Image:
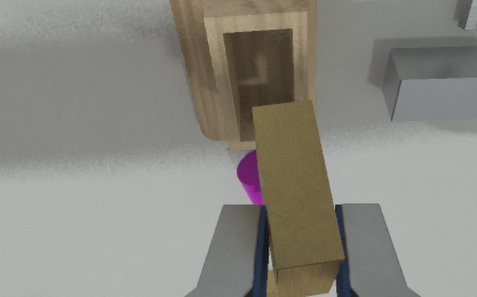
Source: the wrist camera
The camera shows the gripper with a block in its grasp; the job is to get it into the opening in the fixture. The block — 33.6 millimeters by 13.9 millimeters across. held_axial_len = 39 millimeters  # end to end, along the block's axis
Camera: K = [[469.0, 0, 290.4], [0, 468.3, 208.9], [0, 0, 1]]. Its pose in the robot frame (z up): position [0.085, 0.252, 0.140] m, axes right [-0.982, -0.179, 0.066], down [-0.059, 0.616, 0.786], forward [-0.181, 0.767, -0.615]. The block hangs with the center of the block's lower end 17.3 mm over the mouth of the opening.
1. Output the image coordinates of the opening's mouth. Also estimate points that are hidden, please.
[263, 91]
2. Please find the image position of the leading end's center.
[281, 139]
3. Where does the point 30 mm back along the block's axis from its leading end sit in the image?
[300, 248]
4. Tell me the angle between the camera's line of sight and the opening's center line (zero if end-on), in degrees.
38 degrees
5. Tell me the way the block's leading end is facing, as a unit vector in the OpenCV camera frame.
[-0.16, -0.92, 0.36]
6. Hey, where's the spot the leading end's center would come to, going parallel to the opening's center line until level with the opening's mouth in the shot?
[278, 97]
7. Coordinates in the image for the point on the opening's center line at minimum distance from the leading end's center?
[265, 133]
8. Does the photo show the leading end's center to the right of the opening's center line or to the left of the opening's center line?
Right
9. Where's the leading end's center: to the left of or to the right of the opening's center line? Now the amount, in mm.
Right, 4 mm
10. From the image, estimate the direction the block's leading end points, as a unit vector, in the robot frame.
[0.15, -0.26, -0.95]
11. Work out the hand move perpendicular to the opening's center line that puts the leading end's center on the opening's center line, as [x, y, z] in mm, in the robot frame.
[4.5, -1.6, 0.0]
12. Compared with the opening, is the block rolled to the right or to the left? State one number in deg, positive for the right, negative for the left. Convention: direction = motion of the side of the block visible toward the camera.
1
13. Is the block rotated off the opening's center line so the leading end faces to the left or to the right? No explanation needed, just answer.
Left
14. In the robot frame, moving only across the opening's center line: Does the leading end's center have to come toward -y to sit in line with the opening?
Yes
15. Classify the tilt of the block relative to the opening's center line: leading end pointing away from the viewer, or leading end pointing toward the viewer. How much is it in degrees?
Toward, 17 degrees
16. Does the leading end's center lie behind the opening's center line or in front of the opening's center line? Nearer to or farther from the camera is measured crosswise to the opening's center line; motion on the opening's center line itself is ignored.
Behind
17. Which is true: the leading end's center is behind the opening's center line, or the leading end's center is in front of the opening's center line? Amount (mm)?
Behind, 2 mm
